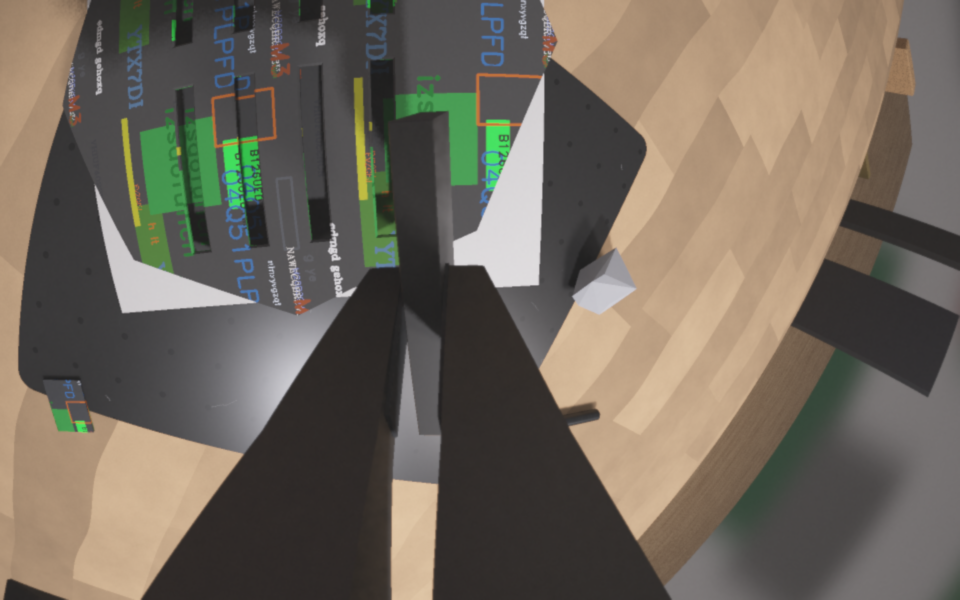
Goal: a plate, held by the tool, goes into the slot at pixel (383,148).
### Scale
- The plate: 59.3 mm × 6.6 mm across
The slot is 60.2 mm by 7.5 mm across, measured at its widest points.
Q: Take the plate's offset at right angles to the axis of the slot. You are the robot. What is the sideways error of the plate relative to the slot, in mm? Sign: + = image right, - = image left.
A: +15.4 mm

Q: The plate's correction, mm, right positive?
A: -15.4 mm

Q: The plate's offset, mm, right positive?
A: 15.4 mm

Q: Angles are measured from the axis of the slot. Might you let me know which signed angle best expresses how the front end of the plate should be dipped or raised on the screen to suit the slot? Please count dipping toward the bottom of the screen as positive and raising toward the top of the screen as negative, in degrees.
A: +4°

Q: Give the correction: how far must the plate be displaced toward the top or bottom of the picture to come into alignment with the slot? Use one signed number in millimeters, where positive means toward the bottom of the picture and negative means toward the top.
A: -19.4 mm

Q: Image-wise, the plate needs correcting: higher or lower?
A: Higher

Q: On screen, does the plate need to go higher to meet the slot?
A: Yes

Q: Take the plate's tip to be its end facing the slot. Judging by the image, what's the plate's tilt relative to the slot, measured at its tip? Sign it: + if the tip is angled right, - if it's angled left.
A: 8°

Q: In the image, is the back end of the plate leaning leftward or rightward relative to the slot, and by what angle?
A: Leftward, 8°
